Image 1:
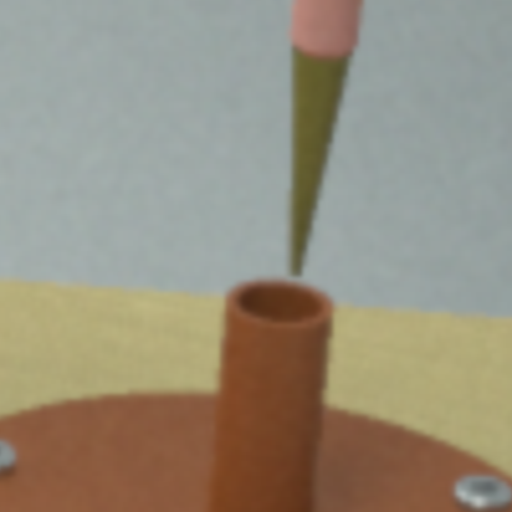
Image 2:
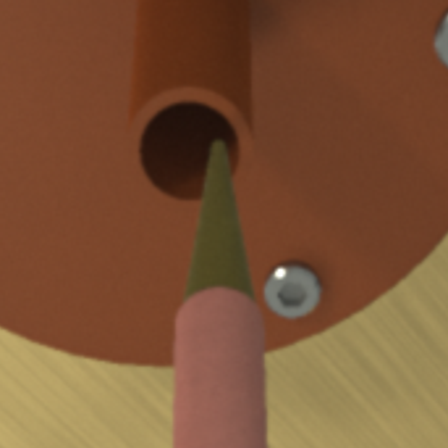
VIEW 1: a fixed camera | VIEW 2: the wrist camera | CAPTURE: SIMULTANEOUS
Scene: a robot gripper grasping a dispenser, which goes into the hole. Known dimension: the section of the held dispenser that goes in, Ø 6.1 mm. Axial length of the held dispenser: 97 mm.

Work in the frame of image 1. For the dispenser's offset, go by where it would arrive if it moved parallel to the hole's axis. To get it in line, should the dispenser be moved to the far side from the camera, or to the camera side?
To the camera side, 3 mm.

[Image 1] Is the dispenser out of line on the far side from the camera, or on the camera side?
On the far side from the camera, 3 mm.

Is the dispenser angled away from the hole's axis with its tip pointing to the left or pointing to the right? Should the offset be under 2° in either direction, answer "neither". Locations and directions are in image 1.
neither

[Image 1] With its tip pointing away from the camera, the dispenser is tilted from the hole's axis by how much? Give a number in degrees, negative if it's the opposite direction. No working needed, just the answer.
1.3

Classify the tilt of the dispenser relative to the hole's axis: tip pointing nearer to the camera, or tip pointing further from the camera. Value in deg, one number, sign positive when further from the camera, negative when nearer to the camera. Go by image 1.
1.3
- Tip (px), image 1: (295, 274)
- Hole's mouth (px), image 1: (279, 303)
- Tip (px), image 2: (218, 147)
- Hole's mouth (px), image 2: (189, 152)
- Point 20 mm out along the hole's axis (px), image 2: (186, 274)
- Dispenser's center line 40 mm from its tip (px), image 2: (220, 438)
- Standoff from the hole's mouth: 2 mm
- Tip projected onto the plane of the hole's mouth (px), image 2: (218, 135)
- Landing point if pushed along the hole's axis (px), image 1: (293, 293)

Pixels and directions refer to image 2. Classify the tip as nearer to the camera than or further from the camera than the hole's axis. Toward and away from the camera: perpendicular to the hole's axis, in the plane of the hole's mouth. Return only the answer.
Nearer

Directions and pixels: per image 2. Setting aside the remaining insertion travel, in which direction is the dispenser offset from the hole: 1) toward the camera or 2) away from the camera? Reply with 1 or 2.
1
